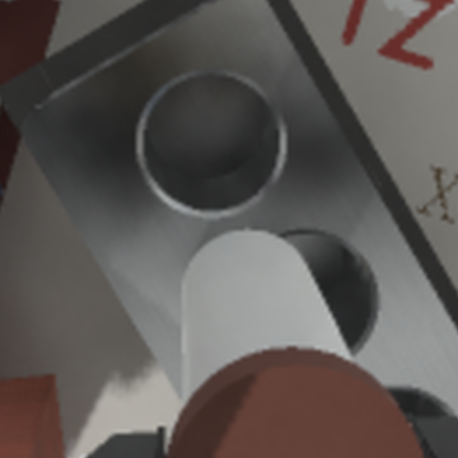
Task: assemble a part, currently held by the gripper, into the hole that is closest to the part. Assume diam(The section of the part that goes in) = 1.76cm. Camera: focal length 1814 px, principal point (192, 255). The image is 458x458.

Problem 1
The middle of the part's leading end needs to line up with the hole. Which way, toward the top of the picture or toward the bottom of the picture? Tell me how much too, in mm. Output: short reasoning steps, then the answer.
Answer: Tip at (247, 294), hole at (305, 302)
Gap along the axis ≈ 0.2 mm
Pushed straight in, it lands at (247, 294)
Its miss has a component of 8.5 px toward the top of the picture
Scale that way ≈ 7.41 px/mm
Offset = 8.5 / 7.41 = 1.1 mm
Final answer: 1.1 mm down

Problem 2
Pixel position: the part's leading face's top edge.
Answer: (247, 235)

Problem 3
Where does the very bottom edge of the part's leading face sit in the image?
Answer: (246, 352)

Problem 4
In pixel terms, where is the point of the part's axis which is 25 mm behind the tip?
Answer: (255, 329)

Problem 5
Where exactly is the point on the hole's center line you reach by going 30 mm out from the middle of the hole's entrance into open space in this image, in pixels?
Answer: (323, 346)

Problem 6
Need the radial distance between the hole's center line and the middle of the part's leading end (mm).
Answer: 7.8
